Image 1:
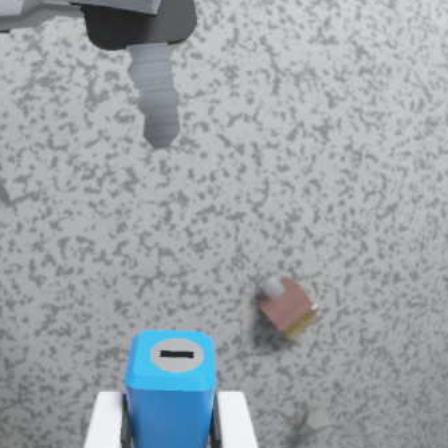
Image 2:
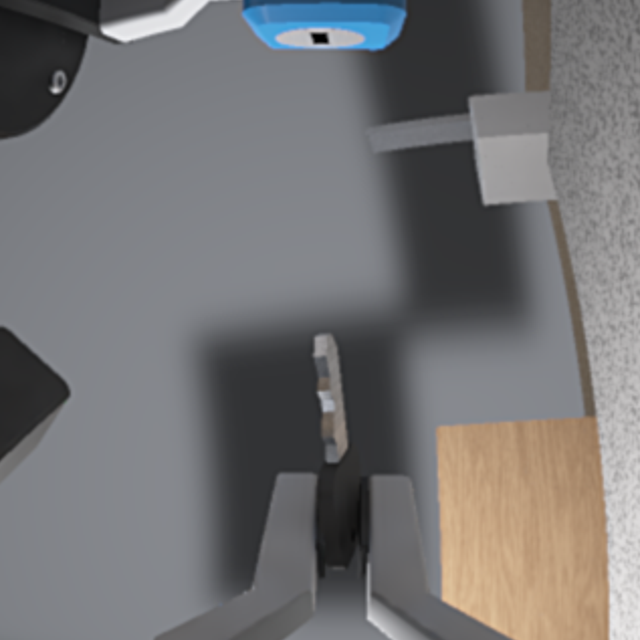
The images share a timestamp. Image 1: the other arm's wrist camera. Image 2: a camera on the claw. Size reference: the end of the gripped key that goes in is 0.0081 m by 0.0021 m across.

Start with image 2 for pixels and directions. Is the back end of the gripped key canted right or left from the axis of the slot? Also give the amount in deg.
Right, 7°
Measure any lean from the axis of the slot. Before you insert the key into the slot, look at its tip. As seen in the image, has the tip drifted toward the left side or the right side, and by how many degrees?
The left side, 7 degrees
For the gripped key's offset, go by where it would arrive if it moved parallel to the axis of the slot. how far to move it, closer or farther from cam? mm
farther, 3.8 mm
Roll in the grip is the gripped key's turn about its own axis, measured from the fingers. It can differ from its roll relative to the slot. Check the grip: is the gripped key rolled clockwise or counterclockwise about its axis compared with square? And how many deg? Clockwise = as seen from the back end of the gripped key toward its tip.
Counterclockwise, 13°
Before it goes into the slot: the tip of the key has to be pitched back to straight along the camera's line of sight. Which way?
Toward the lens
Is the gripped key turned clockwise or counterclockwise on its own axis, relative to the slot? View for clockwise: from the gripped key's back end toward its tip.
Counterclockwise
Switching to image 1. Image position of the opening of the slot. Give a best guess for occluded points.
(176, 354)
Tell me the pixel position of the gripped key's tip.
(160, 148)
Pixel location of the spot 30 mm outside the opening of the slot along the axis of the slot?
(178, 247)
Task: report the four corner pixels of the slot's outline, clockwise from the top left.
(160, 350), (193, 351), (193, 358), (159, 357)
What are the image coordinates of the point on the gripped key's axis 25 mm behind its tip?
(143, 33)
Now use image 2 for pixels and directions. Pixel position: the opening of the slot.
(320, 38)
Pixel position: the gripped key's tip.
(323, 335)
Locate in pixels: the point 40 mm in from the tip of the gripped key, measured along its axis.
(346, 538)
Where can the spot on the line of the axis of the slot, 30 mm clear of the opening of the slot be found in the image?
(317, 209)
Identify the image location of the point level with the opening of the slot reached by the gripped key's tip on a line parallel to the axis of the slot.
(327, 33)
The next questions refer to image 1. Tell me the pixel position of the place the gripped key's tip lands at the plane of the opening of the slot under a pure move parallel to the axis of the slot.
(163, 350)
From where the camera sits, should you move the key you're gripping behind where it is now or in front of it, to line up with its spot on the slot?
In front
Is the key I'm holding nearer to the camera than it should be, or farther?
It's farther than it should be.
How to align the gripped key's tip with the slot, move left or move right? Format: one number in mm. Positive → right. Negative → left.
3.6
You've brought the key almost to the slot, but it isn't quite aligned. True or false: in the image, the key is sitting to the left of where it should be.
True
